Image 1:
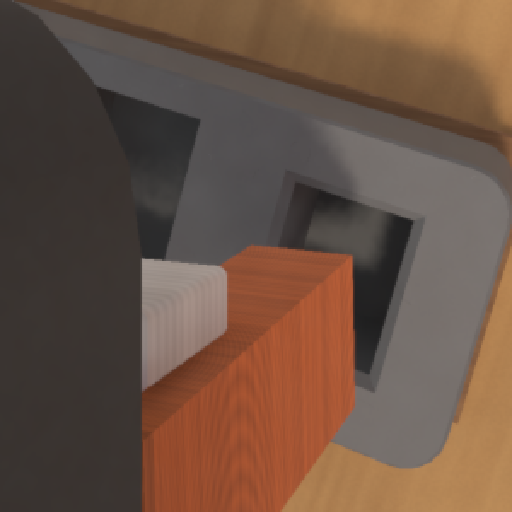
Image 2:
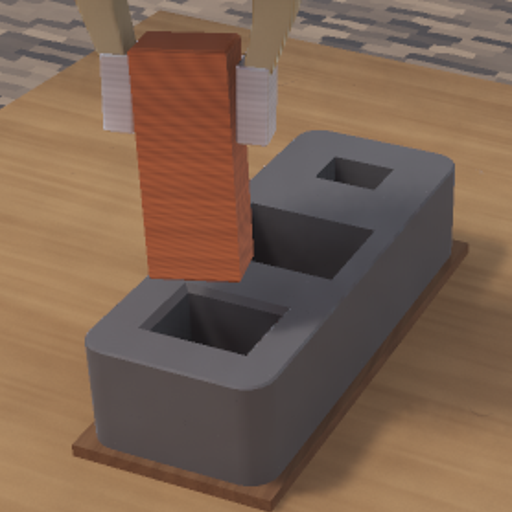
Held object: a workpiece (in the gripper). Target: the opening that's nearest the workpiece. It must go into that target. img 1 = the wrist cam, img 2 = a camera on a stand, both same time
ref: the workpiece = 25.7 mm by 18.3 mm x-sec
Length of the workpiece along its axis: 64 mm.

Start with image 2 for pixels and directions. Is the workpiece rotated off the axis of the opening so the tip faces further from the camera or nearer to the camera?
Nearer
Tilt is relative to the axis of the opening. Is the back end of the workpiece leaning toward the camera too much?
No
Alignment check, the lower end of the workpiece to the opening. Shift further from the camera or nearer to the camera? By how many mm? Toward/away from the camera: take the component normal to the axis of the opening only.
Nearer, 2.0 mm
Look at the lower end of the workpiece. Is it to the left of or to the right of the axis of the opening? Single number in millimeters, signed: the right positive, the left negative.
-2.8
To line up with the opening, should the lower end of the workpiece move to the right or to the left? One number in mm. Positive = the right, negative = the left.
2.8
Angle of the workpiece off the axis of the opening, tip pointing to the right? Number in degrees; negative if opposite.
0
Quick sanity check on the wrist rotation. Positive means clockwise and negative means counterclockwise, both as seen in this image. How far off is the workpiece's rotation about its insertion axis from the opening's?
-16°
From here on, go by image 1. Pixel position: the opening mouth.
(330, 280)
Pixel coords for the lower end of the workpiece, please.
(303, 322)
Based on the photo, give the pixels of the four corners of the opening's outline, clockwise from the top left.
(293, 183), (412, 223), (367, 379), (251, 334)
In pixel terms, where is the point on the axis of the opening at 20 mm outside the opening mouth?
(304, 313)
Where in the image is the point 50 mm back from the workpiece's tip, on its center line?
(149, 471)
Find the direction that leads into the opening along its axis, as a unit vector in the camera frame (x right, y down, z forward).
[0.27, -0.03, 0.96]
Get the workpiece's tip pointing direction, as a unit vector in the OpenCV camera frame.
[0.40, -0.07, 0.92]
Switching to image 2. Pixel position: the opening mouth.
(215, 317)
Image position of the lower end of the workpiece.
(202, 268)
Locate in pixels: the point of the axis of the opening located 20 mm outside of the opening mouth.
(211, 257)
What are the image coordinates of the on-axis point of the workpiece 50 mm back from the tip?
(188, 94)
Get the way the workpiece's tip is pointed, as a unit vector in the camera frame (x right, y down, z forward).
[0.00, 0.87, 0.50]
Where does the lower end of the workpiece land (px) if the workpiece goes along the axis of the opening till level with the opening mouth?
(205, 314)
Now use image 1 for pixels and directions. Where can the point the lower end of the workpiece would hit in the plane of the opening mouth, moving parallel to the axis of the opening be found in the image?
(323, 296)
